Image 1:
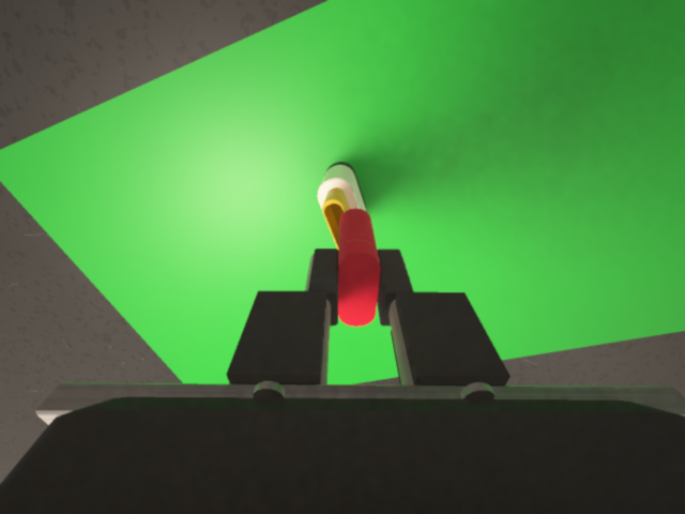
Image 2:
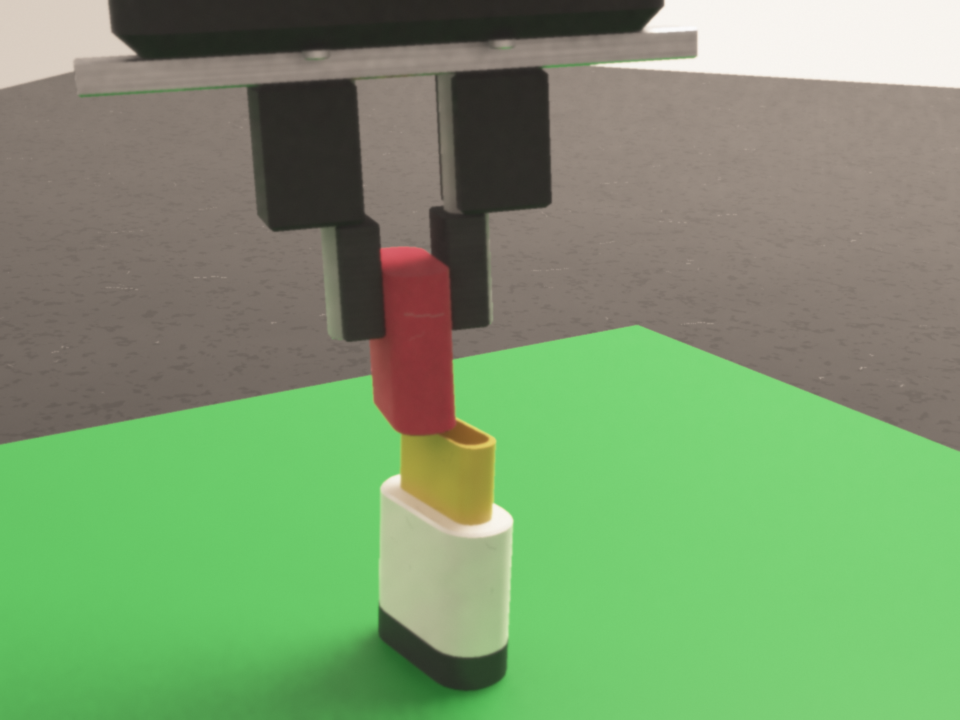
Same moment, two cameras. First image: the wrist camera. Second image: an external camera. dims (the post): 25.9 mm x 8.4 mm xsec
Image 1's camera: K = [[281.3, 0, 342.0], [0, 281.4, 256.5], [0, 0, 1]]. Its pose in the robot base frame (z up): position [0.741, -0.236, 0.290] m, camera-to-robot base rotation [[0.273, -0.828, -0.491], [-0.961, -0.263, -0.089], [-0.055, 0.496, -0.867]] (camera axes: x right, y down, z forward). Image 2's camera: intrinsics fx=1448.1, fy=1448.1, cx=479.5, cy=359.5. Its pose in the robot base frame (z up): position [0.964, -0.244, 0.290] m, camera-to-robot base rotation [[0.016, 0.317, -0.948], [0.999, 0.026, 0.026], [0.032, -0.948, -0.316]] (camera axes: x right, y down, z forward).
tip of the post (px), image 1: (340, 229)

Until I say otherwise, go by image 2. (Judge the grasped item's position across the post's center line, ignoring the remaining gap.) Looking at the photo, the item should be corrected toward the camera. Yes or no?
Yes

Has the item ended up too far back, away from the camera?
Yes

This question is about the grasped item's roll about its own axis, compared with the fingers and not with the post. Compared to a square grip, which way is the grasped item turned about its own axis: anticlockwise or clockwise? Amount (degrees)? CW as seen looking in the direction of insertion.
0 degrees
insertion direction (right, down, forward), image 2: [-0.03, 0.95, 0.32]
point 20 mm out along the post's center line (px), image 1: (337, 254)
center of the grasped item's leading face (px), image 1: (354, 242)

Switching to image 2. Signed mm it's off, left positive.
6.8 mm

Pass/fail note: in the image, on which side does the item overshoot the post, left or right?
Left

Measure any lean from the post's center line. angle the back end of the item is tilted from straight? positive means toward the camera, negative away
-3°

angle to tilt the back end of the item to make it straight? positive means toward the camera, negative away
+3°
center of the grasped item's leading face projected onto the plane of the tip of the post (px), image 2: (413, 420)
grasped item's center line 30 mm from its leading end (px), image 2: (405, 267)
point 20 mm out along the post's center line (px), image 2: (449, 330)
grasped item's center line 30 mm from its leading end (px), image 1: (358, 290)

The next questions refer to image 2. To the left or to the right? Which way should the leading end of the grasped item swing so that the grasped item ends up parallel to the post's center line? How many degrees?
left, 4 degrees

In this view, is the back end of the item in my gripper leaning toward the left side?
Yes
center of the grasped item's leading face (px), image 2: (413, 413)

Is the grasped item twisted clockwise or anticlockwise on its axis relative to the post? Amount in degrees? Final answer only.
clockwise, 20 degrees
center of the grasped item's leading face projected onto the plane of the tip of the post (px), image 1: (354, 240)
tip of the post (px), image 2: (447, 426)
